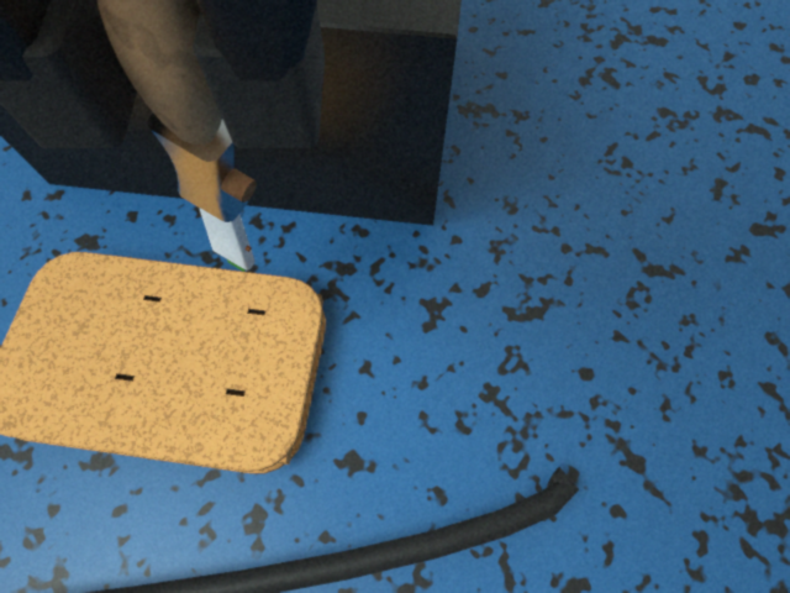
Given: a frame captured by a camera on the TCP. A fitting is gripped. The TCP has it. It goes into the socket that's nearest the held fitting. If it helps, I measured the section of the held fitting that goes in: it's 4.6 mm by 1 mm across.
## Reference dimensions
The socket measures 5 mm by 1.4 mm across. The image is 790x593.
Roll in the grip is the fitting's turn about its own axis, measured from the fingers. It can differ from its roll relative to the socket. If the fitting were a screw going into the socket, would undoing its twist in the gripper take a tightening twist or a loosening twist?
It would take a loosening twist of 29 degrees.
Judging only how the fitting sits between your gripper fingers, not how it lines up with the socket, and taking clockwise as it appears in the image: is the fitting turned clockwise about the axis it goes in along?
Yes
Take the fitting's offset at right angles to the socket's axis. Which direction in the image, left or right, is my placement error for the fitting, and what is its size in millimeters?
Right, 0.9 mm
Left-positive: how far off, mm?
-0.9 mm
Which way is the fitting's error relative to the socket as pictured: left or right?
Right
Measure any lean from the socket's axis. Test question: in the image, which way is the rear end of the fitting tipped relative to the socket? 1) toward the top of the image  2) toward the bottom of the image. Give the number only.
2
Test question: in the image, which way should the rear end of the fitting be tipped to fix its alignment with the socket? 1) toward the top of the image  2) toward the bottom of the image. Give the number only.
1
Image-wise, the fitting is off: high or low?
High
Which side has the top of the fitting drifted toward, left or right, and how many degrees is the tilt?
Right, 10°
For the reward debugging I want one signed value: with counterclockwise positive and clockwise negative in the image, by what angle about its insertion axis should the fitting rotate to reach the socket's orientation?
21°
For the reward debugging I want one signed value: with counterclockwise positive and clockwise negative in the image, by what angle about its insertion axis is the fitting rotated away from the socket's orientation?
-21°
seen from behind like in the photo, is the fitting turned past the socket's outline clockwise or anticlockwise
clockwise
